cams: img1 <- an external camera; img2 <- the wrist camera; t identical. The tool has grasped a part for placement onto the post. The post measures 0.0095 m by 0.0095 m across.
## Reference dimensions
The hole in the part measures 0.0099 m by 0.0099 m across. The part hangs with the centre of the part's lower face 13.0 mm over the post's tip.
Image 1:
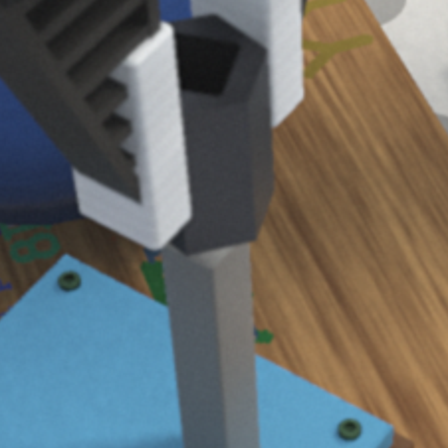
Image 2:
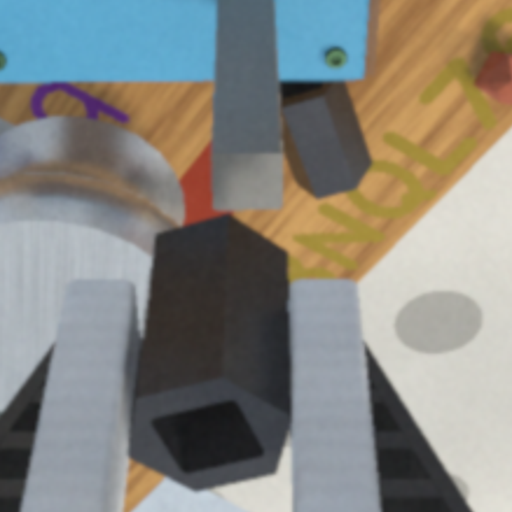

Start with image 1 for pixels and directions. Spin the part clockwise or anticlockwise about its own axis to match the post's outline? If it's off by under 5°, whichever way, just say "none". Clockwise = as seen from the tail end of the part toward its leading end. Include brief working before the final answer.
Across its leading end, its midline runs from (148, 194) to (265, 216)
Matched to the post, that would run from (157, 180) to (256, 230)
So it's rolled about 20° anticlockwise
=> clockwise
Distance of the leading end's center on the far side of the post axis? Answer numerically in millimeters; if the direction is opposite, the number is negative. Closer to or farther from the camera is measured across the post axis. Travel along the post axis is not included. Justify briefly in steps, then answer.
Image 1: leading end at (207, 205), post at (204, 235)
Image 2: leading end at (216, 269), post at (247, 182)
Let g be the gap along the axis, d the offset away from image 1's camera, and s the offset to the right in image 1
s ≈ 0.7 mm
In image 1 it looks 4.1 mm out along the axis: 0.66 g + 0.76 d = 4.1
In image 2 it looks 11.1 mm out along the axis: 0.6 g - 0.51 d + 0.62 s = 11.1
Solving: g = 12.9 mm, d = -5.8 mm
=> -5.8
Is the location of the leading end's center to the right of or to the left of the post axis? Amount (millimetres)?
0.7 mm right
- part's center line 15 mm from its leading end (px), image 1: (200, 131)
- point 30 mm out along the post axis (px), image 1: (192, 89)
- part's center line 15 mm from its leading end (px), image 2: (212, 354)
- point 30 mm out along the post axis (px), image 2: (248, 340)
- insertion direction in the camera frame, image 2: [-0.01, -0.63, 0.78]
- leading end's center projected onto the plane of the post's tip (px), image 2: (218, 206)
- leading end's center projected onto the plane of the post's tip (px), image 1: (211, 265)
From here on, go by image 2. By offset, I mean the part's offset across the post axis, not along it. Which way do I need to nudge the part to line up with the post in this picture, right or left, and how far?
Right, 3.9 mm
